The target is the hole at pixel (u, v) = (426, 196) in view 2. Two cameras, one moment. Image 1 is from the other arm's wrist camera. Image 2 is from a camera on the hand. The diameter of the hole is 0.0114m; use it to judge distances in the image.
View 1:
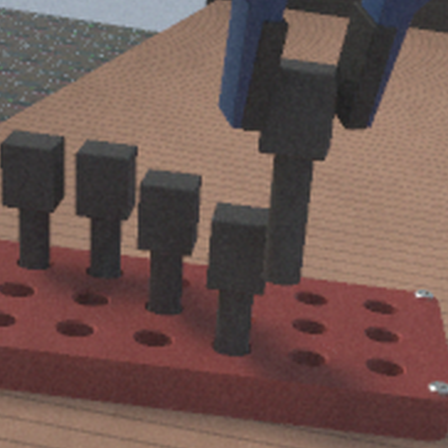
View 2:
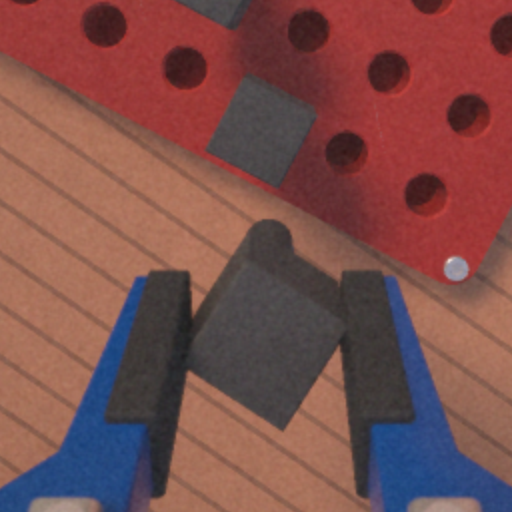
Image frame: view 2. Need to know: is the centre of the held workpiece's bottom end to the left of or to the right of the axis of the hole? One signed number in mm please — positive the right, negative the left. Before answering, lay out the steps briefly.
Tip at (268,243), hole at (426,196)
Gap along the axis ≈ 31.8 mm
Pushed straight in, it lands at (271,206)
Its miss has a component of 155.4 px to the left
Scale that way ≈ 3.78 px/mm
Offset = 155.4 / 3.78 = 41.1 mm
Answer: -41.1

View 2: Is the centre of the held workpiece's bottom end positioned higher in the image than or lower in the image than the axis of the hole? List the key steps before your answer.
Tip at (268,243), hole at (426,196)
Gap along the axis ≈ 31.8 mm
Pushed straight in, it lands at (271,206)
Its miss has a component of 10.0 px toward the bottom of the picture
Scale that way ≈ 3.74 px/mm
Offset = 10.0 / 3.74 = 2.7 mm
Answer: lower

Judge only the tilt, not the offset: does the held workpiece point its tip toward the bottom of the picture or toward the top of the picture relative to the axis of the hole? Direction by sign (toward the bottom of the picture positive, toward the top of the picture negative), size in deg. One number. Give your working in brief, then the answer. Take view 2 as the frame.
Tip at (268,243)
50 mm back along its center line: (265,334)
If it were straight, that would be at (260,350)
The difference has a component of 16.8 px toward the top of the picture
At about 6.95 px/mm, that's 16.8 / 6.95 = 2.4 mm
Its back end leans asin(2.4 / 50) = 3° that way, so its tip points toward the bottom of the picture
Answer: +3

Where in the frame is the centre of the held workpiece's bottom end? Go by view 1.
(281,279)

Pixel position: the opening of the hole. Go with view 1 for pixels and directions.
(385,366)

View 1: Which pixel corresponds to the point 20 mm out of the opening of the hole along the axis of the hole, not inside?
(397,305)

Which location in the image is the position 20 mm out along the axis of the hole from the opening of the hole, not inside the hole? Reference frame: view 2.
(445,216)

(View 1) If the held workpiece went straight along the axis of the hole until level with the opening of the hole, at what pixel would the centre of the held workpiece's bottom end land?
(269,383)
